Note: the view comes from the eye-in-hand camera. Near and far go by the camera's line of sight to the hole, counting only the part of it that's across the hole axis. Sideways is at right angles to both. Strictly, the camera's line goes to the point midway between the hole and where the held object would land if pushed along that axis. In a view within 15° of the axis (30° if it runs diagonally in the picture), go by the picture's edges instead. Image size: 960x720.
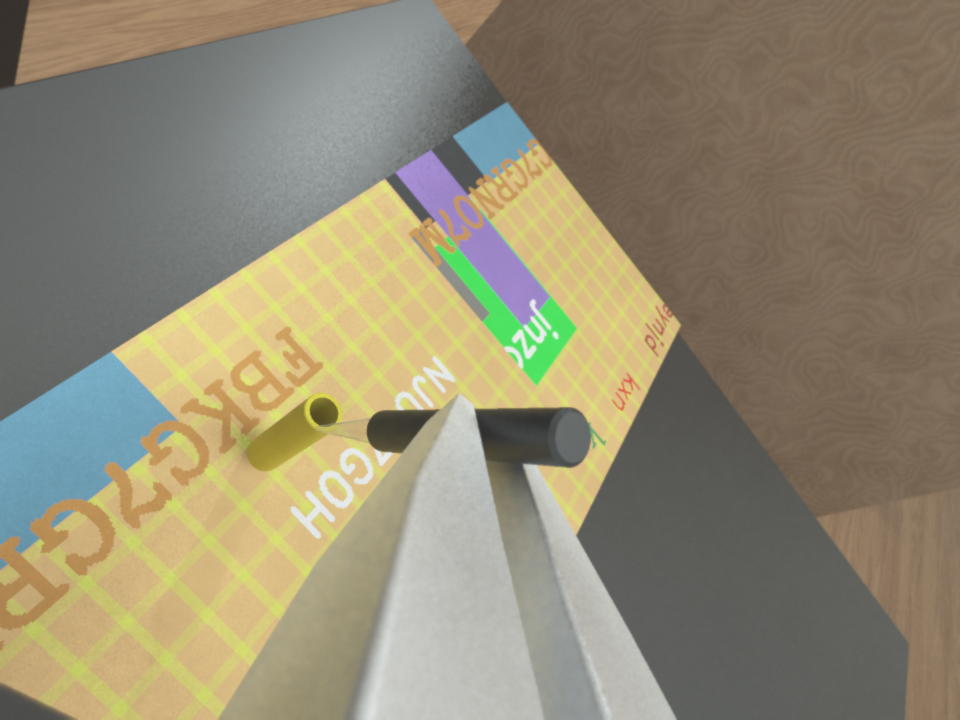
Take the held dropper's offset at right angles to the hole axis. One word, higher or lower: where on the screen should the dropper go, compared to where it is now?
higher

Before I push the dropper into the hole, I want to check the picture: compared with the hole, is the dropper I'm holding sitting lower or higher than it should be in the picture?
lower

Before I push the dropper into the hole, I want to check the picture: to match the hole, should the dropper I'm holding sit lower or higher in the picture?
higher

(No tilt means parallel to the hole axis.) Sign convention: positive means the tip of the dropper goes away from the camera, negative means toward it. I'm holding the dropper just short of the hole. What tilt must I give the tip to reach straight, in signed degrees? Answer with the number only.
-11.5

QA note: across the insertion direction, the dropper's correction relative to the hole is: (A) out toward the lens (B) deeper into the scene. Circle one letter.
B

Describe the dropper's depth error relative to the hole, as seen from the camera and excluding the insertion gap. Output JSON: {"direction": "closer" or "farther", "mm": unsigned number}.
{"direction": "closer", "mm": 7.1}

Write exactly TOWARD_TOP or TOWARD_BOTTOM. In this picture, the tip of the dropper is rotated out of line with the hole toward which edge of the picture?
TOWARD_TOP

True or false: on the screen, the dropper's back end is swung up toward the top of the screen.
False
